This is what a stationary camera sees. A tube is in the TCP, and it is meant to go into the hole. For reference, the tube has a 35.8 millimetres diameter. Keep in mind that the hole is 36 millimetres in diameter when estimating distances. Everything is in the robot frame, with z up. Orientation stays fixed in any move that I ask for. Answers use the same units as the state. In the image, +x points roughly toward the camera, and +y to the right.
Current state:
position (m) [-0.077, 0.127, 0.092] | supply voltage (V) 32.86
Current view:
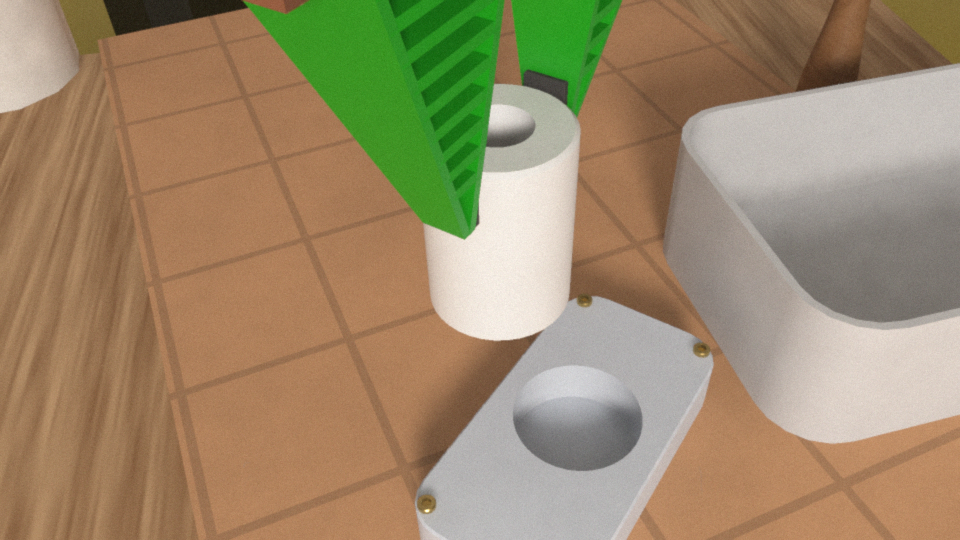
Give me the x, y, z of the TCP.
[-0.077, 0.127, 0.092]
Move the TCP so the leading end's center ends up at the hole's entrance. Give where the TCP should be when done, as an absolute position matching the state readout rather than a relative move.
[-0.064, 0.148, 0.053]
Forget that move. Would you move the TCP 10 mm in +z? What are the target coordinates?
[-0.077, 0.127, 0.102]
